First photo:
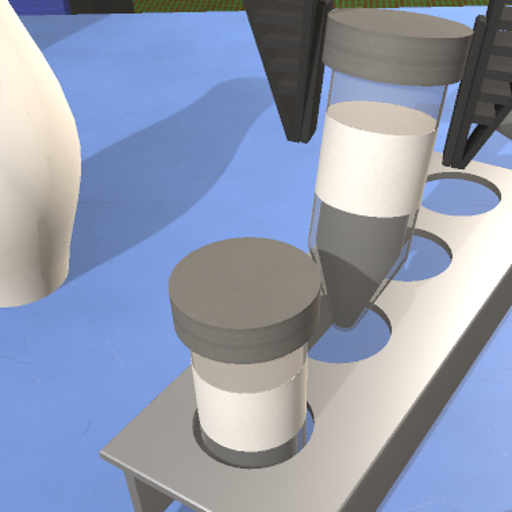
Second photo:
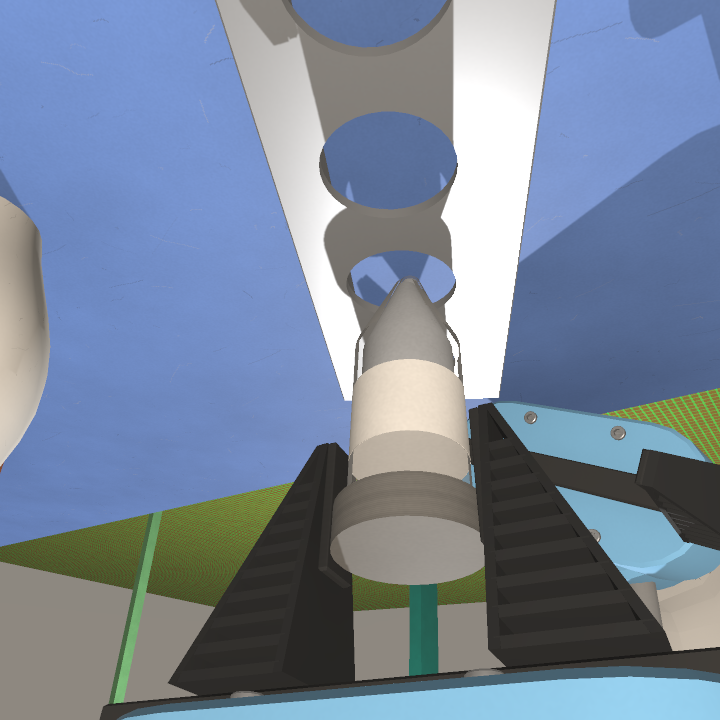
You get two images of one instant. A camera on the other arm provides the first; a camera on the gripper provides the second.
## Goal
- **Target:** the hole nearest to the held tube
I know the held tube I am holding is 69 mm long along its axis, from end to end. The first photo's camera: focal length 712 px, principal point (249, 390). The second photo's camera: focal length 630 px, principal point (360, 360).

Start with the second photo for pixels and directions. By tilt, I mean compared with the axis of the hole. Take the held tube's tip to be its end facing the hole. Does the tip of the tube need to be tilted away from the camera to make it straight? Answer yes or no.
no
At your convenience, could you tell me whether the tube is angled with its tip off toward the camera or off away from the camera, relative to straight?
Away
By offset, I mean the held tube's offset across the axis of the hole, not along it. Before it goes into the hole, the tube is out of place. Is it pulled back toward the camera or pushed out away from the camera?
Pulled back
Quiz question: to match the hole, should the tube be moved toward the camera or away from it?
Away from it
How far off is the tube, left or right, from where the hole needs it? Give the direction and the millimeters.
1.4 mm right
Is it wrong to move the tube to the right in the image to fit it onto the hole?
Yes
